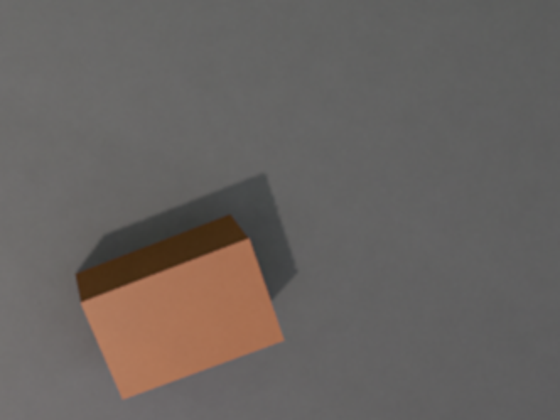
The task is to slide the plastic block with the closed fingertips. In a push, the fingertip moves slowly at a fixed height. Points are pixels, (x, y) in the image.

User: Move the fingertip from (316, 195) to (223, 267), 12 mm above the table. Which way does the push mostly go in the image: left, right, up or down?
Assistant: left

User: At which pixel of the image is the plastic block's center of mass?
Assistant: (176, 306)

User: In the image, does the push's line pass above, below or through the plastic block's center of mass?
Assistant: Through it

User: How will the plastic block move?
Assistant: It slides along with almost no turn.
